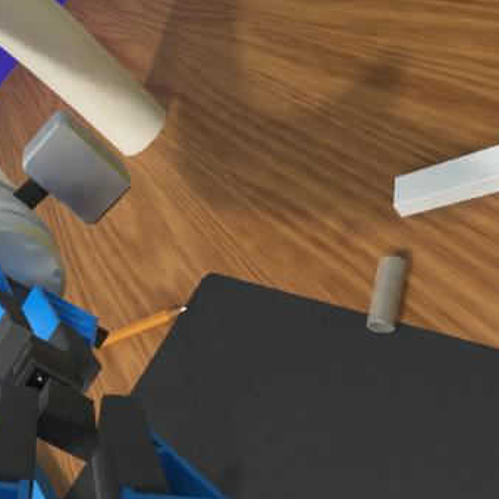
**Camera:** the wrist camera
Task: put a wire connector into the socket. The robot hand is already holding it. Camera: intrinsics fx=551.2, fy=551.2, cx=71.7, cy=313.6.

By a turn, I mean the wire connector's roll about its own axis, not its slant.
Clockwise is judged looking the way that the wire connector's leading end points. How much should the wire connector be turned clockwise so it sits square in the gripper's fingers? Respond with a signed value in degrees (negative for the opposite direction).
-24
